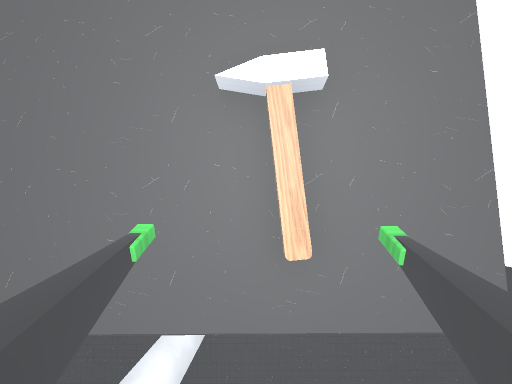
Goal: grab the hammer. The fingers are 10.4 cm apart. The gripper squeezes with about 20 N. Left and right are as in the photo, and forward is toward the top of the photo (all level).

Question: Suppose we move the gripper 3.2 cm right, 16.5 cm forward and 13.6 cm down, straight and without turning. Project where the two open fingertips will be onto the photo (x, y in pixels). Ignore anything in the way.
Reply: (245, 63) and (347, 62)

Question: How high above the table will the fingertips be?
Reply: -1.3 cm

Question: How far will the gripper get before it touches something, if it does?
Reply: About 16.5 cm
